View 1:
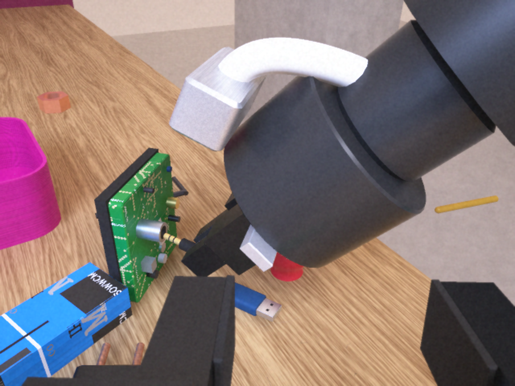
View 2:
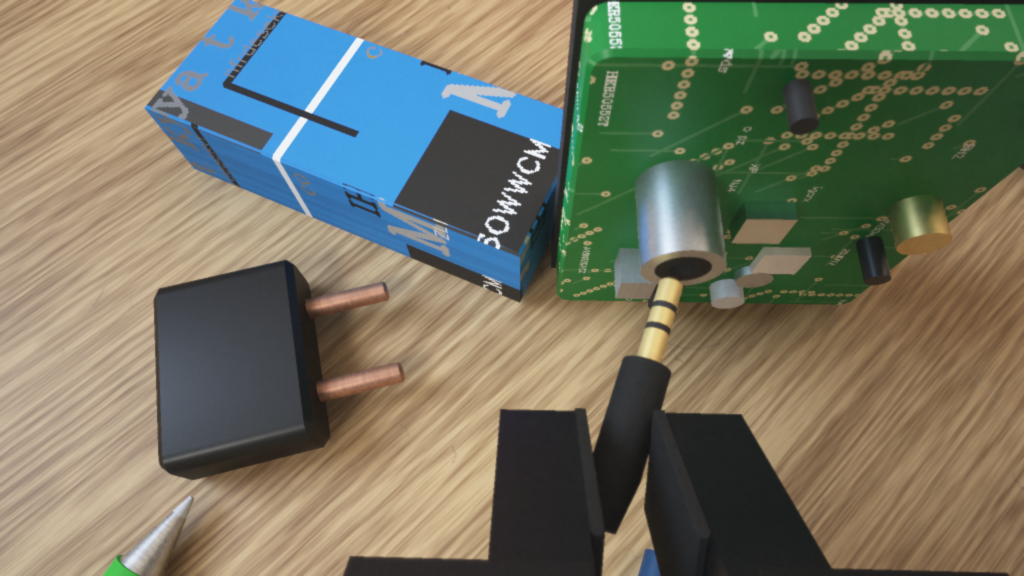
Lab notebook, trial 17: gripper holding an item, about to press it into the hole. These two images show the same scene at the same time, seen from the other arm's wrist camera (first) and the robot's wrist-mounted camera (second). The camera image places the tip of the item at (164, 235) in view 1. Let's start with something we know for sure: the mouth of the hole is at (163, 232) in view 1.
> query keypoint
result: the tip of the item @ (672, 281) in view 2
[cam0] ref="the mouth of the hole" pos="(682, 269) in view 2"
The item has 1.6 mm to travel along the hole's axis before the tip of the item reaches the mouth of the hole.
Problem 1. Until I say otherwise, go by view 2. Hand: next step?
Tilt the item's tail end 18° right and 6° farther from the camera, pivoting on its tip. Move the item 1.7 mm right and 0.6 mm closer to the camera. Then guide it straight in.
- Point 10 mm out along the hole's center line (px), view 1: (178, 235)
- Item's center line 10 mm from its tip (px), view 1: (177, 241)
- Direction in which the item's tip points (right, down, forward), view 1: [-0.84, -0.30, 0.46]
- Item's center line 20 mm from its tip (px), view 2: (634, 406)
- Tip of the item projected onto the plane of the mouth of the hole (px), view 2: (671, 271)
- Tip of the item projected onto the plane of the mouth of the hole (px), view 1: (162, 235)

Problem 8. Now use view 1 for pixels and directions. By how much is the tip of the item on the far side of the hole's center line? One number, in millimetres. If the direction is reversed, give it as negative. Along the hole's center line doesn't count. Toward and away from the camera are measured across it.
-0.5
